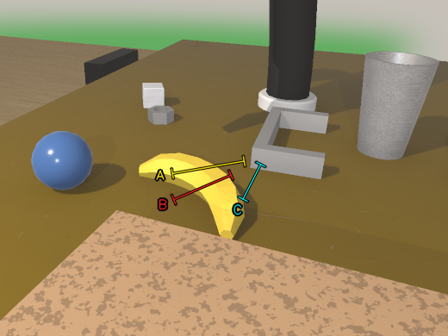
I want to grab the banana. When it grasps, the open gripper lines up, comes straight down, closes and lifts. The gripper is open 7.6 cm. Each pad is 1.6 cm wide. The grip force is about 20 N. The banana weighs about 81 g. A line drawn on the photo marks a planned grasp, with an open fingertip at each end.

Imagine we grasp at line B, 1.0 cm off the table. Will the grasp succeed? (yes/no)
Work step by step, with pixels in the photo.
Open fingertips: (173, 199) and (230, 175)
Way in: clear.
The fingers overlap it by 1.9 cm from their tips.
Width at the pads: 3.5 cm
Once gripped, the pads press on it about 5° from head-on.
Weight: about 81 g
Center of mass: (199, 183), 0.8 cm horizontally from the middle of where it's gripped
The pads can hold that.
Answer: yes
